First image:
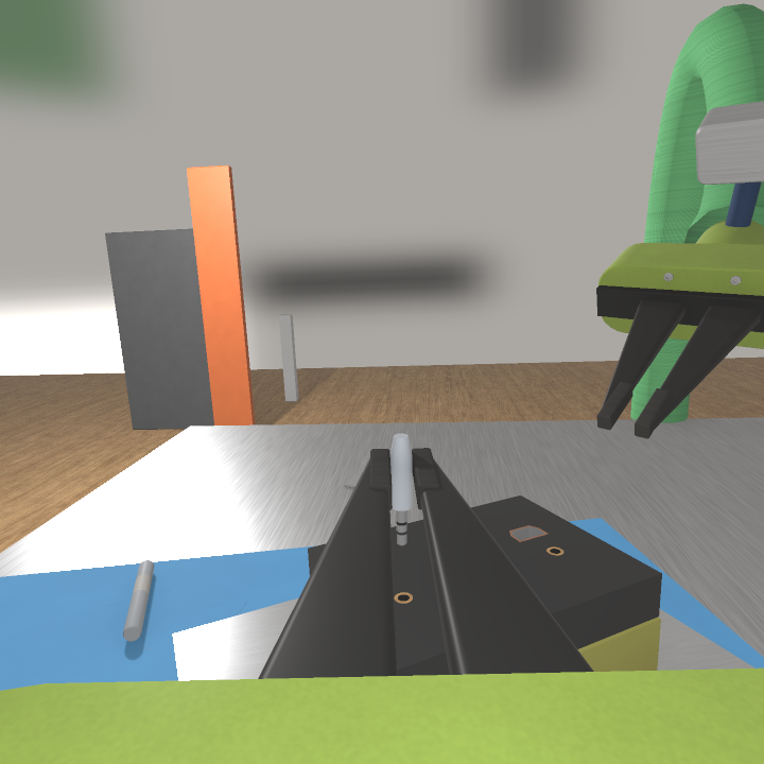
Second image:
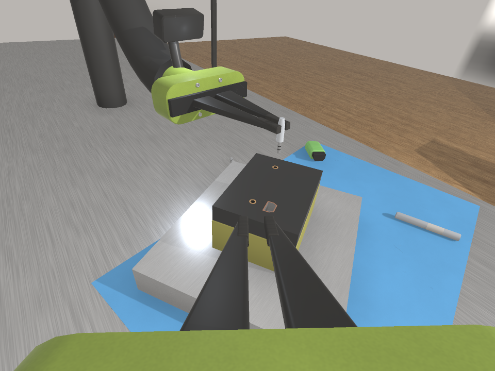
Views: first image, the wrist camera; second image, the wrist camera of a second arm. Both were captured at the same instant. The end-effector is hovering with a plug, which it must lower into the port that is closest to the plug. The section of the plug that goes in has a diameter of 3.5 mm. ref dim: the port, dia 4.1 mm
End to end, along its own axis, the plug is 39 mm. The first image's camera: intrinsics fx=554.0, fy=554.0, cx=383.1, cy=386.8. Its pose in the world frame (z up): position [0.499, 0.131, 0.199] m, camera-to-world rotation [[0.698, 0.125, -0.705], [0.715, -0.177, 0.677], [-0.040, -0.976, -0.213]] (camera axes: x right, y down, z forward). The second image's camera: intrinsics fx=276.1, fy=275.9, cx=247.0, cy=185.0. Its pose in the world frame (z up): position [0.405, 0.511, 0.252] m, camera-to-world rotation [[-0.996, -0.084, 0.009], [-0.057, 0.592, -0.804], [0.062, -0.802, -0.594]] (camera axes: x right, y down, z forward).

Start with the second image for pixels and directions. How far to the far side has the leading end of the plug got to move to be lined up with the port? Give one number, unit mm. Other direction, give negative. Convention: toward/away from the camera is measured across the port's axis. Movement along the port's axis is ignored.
1.2
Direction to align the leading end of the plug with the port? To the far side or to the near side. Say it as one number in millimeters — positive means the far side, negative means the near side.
1.2
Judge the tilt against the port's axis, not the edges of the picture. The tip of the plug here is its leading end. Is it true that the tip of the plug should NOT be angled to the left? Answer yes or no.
no
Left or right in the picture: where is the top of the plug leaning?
Left
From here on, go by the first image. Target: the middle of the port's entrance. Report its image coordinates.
x=403, y=597
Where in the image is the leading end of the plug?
x=401, y=543
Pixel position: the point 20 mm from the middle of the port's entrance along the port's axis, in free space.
x=401, y=544
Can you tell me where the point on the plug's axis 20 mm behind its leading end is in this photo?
x=401, y=489
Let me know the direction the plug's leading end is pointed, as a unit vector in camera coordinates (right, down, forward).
[0.02, 0.97, 0.25]
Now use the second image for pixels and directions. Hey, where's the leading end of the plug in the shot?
x=278, y=152
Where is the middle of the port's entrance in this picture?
x=275, y=167
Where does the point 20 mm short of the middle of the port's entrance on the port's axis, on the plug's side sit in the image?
x=277, y=151
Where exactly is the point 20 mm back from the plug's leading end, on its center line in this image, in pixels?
x=280, y=135
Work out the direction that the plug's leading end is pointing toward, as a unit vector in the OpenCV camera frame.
[-0.02, 0.81, 0.59]
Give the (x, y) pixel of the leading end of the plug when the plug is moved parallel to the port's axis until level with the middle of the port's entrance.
x=276, y=168
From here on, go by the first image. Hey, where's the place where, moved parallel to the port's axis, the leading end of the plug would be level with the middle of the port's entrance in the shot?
x=403, y=594
